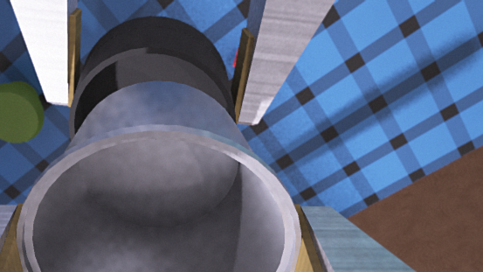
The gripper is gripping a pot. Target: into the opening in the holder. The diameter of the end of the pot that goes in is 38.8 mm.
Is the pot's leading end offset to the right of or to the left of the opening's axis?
Right
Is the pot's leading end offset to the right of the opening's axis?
Yes
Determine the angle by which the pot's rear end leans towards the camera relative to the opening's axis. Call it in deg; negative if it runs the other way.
+1
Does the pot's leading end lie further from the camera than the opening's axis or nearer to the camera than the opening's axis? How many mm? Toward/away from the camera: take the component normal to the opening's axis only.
Nearer, 3 mm
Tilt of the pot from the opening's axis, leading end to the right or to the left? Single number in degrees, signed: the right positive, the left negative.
-1
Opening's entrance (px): (152, 132)
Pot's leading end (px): (158, 162)
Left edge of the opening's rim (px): (74, 128)
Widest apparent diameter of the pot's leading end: 167 px
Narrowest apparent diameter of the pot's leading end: 146 px
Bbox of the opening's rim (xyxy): [74, 53, 230, 196]
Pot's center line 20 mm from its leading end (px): (158, 213)
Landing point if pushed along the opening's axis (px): (160, 122)
